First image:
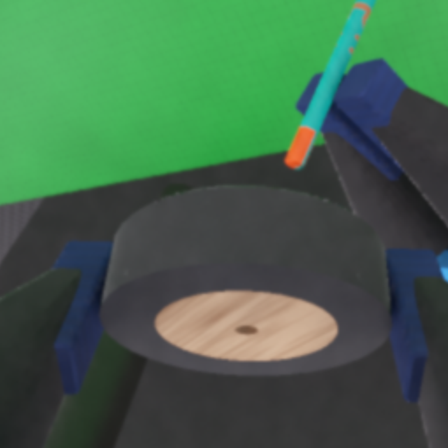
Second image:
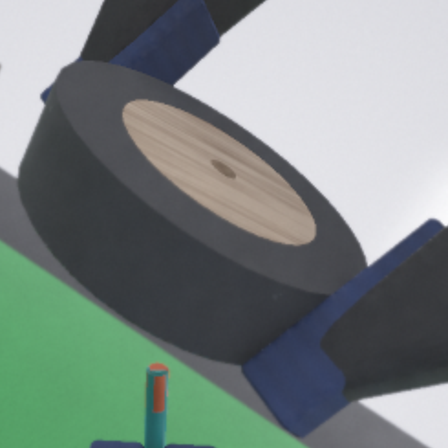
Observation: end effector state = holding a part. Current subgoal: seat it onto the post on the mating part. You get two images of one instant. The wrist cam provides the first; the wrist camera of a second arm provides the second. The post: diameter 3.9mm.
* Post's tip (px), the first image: (293, 165)
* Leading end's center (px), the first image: (250, 259)
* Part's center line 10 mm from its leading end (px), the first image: (247, 308)
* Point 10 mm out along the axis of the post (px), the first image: (274, 209)
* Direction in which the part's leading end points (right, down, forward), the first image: [0.02, -0.82, 0.58]
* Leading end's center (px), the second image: (173, 246)
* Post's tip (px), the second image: (157, 367)
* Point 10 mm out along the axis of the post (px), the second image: (159, 315)
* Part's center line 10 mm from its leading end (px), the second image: (208, 192)
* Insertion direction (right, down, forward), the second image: [-0.04, 0.83, 0.56]
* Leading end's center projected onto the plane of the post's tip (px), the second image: (167, 364)
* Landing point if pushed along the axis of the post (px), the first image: (293, 162)
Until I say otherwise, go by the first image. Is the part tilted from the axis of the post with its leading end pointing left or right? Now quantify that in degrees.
18° left
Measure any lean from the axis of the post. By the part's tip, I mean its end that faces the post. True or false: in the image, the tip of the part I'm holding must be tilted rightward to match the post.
True
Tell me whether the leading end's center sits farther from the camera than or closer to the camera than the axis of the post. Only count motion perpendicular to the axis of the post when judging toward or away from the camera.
Closer
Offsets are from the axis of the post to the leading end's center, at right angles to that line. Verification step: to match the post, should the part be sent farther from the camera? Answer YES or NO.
YES
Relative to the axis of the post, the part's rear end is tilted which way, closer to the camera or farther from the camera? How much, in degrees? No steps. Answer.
22° closer
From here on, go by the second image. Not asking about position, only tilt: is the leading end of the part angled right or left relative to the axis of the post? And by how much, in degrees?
27° left
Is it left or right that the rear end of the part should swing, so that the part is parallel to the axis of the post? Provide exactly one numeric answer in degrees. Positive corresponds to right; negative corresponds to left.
-27
